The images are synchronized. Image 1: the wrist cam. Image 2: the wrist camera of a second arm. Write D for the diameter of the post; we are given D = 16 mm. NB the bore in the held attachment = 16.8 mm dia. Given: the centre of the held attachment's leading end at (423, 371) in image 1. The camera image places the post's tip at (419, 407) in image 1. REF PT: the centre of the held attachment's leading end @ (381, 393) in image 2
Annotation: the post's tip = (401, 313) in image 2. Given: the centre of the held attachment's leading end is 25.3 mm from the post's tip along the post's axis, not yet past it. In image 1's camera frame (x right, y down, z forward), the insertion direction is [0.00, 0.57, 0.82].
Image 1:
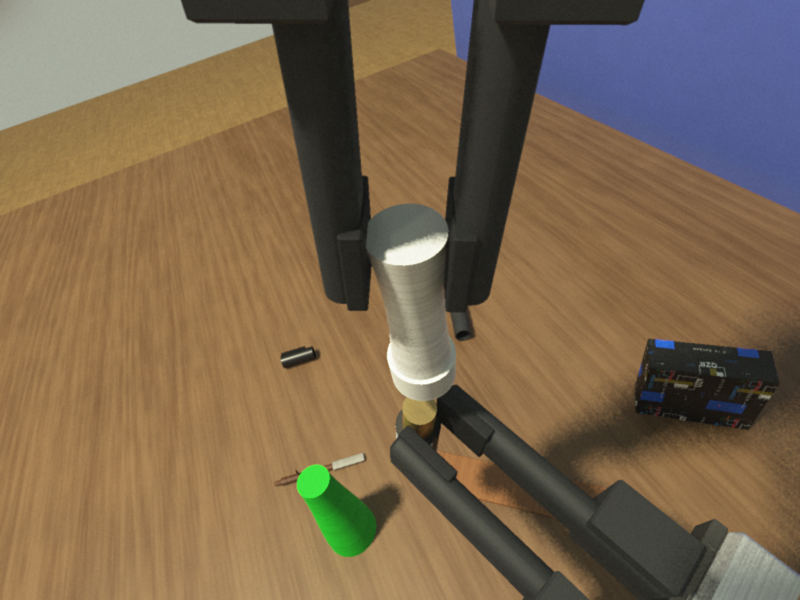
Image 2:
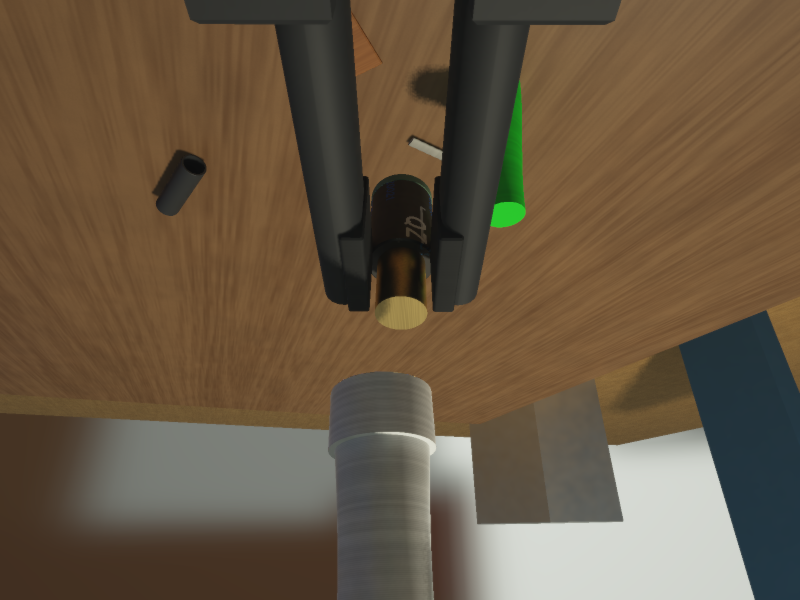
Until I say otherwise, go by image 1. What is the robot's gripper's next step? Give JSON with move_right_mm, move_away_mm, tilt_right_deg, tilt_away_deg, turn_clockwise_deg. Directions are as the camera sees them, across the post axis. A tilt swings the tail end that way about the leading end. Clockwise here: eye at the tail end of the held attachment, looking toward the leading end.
{"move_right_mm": -0.5, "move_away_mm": -6.3, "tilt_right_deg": 6, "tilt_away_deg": -1, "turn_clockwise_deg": 0}
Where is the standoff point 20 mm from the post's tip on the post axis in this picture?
(421, 390)
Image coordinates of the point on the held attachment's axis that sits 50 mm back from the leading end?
(414, 301)
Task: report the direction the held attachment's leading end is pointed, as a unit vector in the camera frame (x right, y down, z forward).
[0.10, 0.59, 0.80]
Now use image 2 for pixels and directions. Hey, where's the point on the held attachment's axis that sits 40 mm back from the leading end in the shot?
(384, 561)
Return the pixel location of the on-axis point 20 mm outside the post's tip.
(400, 370)
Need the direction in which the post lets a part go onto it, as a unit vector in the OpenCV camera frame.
[0.01, -0.75, 0.66]
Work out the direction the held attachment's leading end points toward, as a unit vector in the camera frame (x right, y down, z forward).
[-0.04, -0.81, 0.58]
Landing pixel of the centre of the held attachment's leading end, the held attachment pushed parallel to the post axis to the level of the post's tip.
(383, 320)
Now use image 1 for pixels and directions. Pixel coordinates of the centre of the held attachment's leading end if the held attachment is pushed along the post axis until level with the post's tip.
(421, 395)
